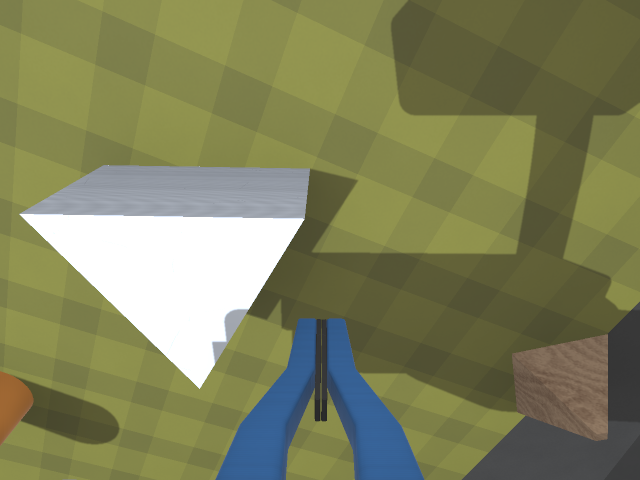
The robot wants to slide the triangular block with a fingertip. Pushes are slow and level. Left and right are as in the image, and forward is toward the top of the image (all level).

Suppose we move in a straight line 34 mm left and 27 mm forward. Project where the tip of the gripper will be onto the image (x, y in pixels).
(199, 252)

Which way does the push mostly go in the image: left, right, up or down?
left

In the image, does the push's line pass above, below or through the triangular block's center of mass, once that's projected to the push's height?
Above it

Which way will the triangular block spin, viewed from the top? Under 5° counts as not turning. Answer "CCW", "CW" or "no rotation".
CCW

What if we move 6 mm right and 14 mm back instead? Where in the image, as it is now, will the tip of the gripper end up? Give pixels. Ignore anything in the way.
(340, 363)

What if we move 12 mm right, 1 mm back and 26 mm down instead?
(354, 284)

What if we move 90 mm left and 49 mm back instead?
(79, 430)

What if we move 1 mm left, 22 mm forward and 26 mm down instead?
(319, 229)

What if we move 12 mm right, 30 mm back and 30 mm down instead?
(349, 339)
